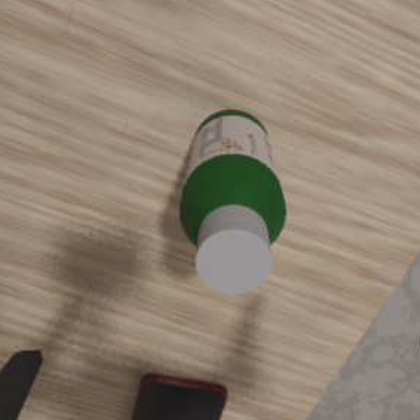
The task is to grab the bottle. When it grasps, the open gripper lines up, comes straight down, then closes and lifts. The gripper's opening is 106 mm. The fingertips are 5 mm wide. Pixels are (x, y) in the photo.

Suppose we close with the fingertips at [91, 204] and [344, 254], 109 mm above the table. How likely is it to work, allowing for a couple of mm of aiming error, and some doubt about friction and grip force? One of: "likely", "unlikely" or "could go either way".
likely
